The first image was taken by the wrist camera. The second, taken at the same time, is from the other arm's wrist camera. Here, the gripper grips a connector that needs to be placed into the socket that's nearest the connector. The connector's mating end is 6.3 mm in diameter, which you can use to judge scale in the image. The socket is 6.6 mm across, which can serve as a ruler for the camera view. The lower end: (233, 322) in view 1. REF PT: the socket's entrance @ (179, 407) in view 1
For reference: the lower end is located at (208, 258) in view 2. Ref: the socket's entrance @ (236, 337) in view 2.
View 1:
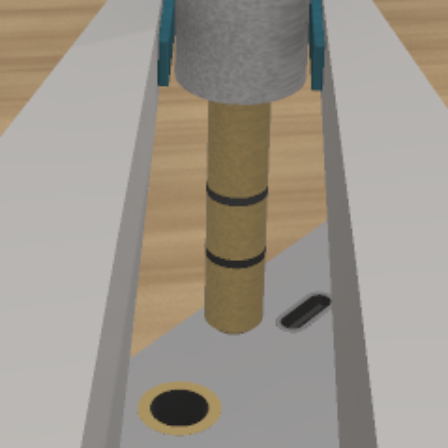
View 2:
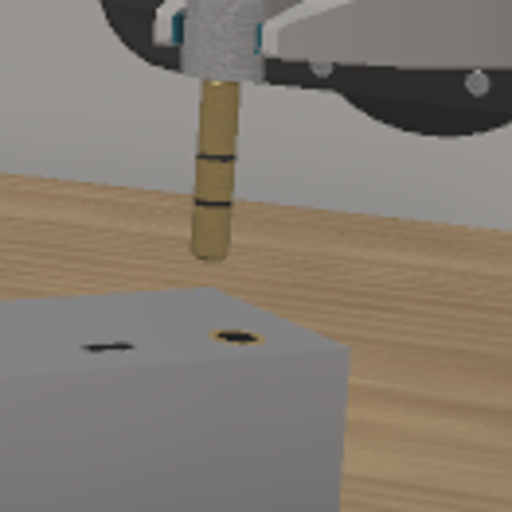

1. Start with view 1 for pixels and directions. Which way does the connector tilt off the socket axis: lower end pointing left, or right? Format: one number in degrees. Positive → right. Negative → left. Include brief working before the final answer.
Lower end at (233, 322)
30 mm back along its center line: (240, 74)
If it were straight, that would be at (240, 74)
The difference has a component of 0.0 px right
At about 9.97 px/mm, that's 0.0 / 9.97 = 0.0 mm
Its top leans asin(0.0 / 30) = 0° that way
=> 0
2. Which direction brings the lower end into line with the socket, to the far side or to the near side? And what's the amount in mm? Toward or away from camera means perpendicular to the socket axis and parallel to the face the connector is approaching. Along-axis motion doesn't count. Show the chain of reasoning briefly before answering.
View 1: lower end at (233, 322), socket at (179, 407)
View 2: lower end at (208, 258), socket at (236, 337)
Let g be the gap along the axis, d the offset away from view 1's camera, and s the offset to the right in view 1
s ≈ 5.7 mm
In view 1 it looks 9.0 mm out along the axis: 0.78 g + 0.62 d - 0.01 s = 9.0
In view 2 it looks 12.0 mm out along the axis: 0.97 g - 0.24 d + 0.07 s = 12.0
Solving: g = 11.9 mm, d = -0.3 mm
=> Far side, 0.3 mm
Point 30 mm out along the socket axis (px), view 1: (182, 174)
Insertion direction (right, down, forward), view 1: [-0.03, 0.91, 0.41]
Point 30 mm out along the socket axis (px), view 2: (249, 153)
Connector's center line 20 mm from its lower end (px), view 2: (217, 136)
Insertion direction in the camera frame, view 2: [-0.07, 1.00, 0.03]
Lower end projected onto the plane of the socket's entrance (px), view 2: (203, 330)
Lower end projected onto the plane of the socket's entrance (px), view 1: (230, 411)
